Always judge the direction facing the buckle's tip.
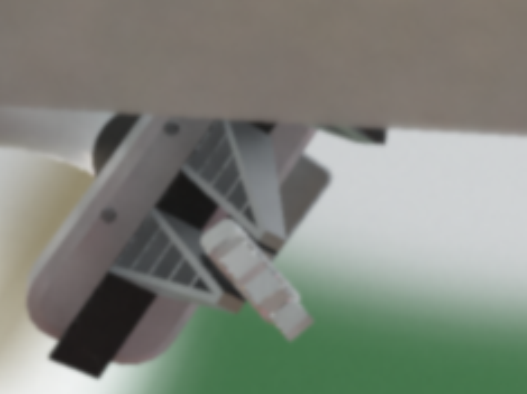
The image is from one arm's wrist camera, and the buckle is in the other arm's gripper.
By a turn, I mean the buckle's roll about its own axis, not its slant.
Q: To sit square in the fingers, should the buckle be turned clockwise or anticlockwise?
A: anticlockwise
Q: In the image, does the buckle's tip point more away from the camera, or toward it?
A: toward
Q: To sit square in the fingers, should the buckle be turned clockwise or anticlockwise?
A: anticlockwise
